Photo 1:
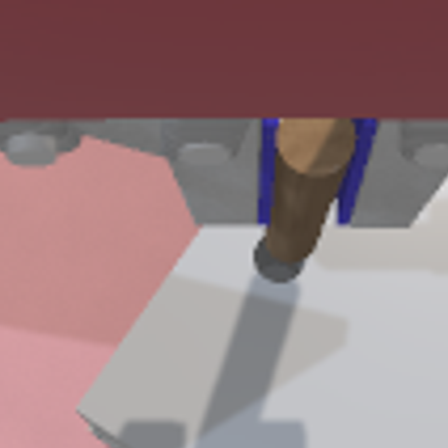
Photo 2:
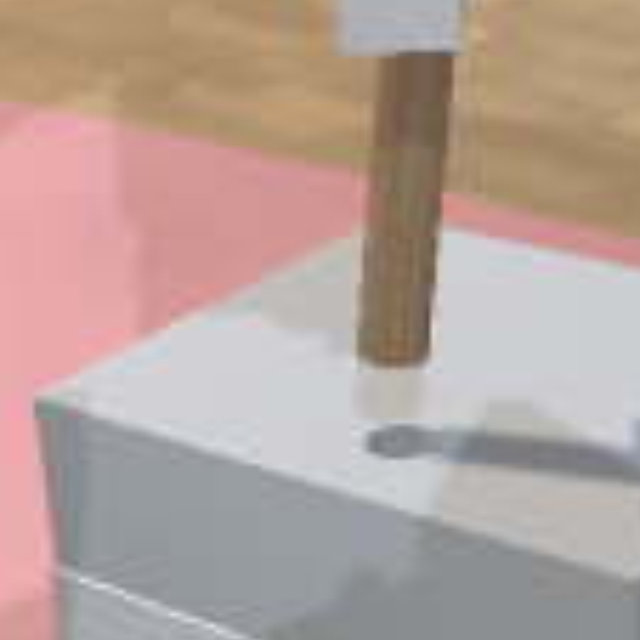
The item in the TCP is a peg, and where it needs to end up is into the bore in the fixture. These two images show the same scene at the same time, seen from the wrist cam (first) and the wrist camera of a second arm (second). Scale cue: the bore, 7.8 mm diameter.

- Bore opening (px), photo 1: (279, 257)
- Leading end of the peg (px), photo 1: (290, 237)
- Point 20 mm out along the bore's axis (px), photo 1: (284, 219)
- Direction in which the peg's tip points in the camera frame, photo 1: [0.00, 0.02, 1.00]
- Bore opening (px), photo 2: (401, 441)
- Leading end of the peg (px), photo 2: (392, 353)
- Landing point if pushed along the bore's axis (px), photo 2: (397, 436)
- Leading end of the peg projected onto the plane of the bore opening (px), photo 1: (288, 254)
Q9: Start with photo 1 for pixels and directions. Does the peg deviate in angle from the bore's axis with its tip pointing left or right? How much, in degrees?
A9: 0 deg
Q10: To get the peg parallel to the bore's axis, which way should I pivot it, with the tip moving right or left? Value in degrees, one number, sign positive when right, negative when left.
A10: 0
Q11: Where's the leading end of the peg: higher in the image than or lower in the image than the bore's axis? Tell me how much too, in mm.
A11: 0.5 mm higher
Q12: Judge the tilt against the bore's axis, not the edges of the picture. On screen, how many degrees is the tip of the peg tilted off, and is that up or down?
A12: 7°, up
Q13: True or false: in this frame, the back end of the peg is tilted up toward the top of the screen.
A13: False
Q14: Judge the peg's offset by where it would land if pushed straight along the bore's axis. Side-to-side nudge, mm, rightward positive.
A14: -1.3 mm
